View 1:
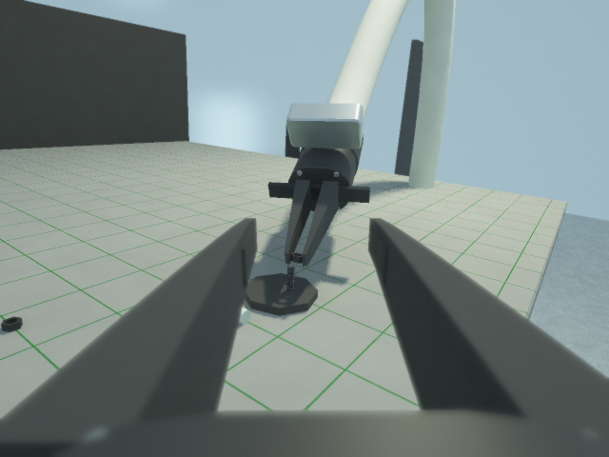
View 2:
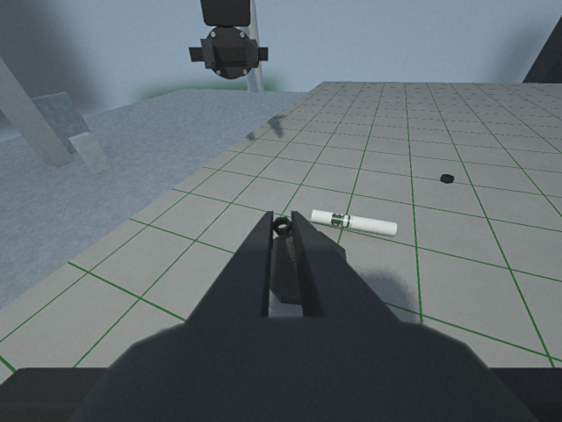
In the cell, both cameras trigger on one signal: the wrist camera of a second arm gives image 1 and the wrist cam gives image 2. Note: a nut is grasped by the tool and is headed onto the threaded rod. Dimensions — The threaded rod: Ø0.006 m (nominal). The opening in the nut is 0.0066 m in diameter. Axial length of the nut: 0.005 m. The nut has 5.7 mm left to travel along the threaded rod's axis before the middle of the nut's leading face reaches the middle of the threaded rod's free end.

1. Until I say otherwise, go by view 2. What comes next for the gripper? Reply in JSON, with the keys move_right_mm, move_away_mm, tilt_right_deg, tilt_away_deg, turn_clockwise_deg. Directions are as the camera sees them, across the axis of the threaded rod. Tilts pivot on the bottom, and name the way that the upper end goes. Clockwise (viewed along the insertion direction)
{"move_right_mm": 4.4, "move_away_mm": -1.5, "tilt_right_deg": 7, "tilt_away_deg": 7, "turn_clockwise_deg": 0}
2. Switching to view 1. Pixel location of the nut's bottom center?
(296, 261)
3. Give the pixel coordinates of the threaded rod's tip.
(291, 266)
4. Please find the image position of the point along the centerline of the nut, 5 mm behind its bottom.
(298, 254)
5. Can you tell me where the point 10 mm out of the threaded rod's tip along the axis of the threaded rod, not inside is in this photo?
(291, 254)
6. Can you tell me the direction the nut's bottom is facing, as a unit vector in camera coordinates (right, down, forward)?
[-0.20, 0.96, 0.21]
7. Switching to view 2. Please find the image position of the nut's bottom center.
(282, 228)
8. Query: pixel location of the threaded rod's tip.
(290, 237)
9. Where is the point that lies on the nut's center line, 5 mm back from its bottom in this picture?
(281, 223)
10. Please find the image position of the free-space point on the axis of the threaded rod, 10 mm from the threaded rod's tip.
(290, 225)
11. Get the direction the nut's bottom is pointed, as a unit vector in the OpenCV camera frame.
[0.17, 0.67, 0.73]
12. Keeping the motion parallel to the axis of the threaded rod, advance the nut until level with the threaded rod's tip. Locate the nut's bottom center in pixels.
(283, 235)
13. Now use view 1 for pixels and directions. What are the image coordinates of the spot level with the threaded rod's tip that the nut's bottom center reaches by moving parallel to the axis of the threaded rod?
(296, 268)
